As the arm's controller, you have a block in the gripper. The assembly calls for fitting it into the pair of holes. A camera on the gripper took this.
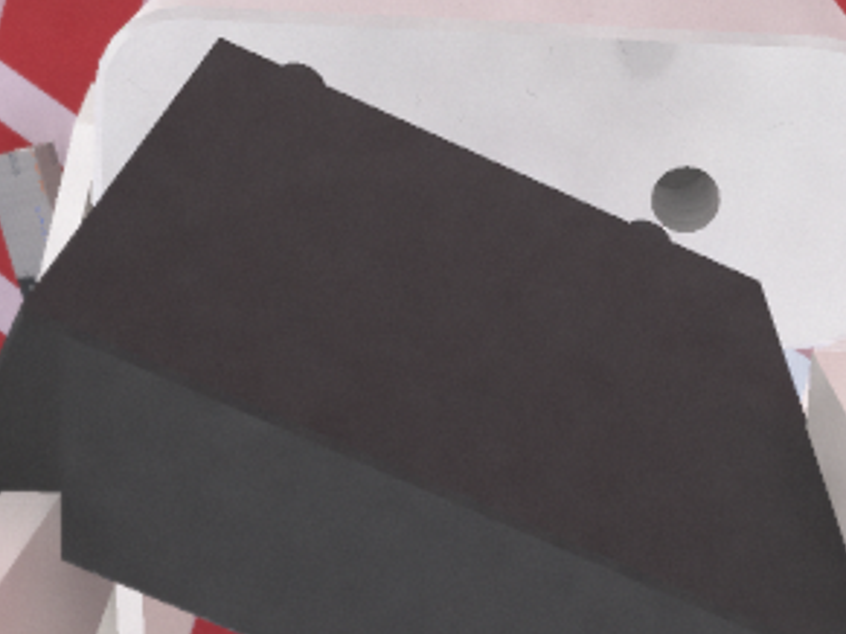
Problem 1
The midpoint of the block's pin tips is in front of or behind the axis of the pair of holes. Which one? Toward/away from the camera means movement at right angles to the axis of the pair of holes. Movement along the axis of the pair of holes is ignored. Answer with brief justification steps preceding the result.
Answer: Tip at (469, 171), pair of holes at (507, 192)
Gap along the axis ≈ 9.0 mm
Pushed straight in, it lands at (473, 141)
Its miss has a component of 48.4 px toward the viewer
Scale that way ≈ 9.68 px/mm
Offset = 48.4 / 9.68 = 5.0 mm
Answer: In front

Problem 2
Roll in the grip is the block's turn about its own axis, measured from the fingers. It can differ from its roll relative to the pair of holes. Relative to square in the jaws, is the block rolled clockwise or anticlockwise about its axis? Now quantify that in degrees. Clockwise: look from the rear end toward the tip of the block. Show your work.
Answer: Across its tip, its midline runs from (266, 79) to (668, 260)
Square in the fingers, that would run from (246, 161) to (690, 181)
So it's rolled about 23° clockwise
Answer: Clockwise, 23°

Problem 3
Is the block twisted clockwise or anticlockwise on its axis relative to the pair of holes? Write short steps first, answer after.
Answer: Across its tip, its midline runs from (266, 79) to (668, 260)
Matched to the pair of holes, that would run from (246, 161) to (690, 181)
So it's rolled about 23° clockwise
Answer: Clockwise

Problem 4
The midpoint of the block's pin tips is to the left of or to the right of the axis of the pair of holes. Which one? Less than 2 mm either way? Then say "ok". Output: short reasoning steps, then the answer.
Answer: Tip at (469, 171), pair of holes at (507, 192)
Gap along the axis ≈ 9.0 mm
Pushed straight in, it lands at (473, 141)
Its miss has a component of 38.1 px to the left
Scale that way ≈ 10.07 px/mm
Offset = 38.1 / 10.07 = 3.8 mm
Answer: Left

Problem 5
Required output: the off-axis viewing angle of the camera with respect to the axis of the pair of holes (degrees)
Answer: 20°
